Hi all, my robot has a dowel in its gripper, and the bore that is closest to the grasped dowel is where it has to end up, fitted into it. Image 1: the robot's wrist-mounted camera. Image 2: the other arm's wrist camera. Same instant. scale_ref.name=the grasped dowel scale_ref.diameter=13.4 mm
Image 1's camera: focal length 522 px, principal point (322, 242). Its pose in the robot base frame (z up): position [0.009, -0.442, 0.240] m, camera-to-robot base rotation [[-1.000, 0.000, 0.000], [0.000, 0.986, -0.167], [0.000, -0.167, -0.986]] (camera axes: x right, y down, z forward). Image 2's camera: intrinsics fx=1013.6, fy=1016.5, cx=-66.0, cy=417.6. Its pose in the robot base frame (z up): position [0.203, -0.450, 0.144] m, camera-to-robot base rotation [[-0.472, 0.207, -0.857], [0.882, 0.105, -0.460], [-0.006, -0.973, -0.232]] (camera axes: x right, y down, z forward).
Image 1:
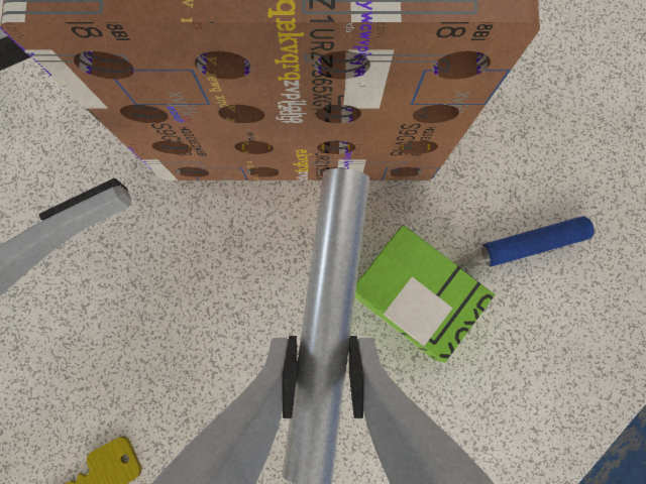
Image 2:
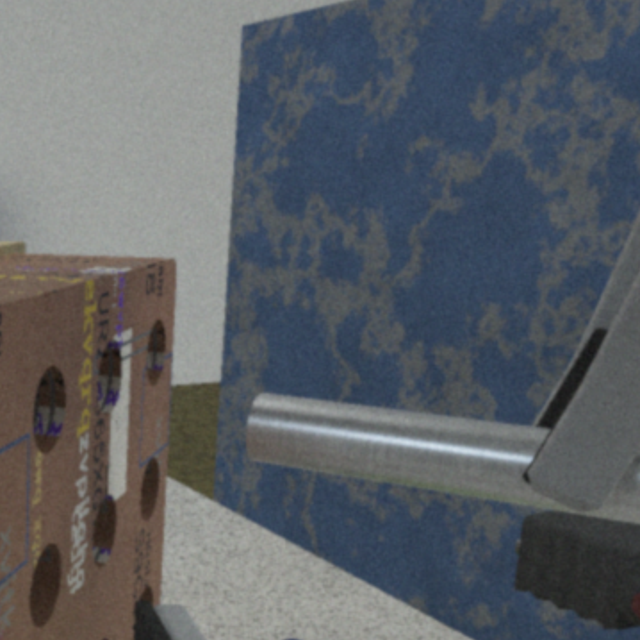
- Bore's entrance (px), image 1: (342, 65)
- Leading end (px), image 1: (346, 176)
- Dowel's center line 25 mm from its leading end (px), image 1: (335, 261)
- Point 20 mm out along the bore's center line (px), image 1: (342, 133)
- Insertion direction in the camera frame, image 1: [0.00, -0.99, 0.17]
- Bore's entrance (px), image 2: (110, 377)
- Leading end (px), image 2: (257, 426)
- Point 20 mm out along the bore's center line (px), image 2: (207, 386)
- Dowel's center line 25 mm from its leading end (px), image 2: (393, 446)
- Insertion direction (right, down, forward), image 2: [-0.88, -0.10, 0.46]
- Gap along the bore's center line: 30 mm
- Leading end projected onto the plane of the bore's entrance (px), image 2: (111, 411)
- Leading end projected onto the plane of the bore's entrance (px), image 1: (345, 78)

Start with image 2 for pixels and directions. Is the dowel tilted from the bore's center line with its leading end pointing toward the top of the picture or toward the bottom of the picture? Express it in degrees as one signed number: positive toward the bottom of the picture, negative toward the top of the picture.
-2

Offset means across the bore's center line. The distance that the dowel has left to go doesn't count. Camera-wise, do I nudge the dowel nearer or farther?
nearer

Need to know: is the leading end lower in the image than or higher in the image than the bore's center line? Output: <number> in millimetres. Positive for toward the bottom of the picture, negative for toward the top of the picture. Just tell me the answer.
7

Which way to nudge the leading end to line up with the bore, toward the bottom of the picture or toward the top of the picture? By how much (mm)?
7 mm up

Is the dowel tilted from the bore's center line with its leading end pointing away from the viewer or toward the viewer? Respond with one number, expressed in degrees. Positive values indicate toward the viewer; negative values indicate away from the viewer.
-7

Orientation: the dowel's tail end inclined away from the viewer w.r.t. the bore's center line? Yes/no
No
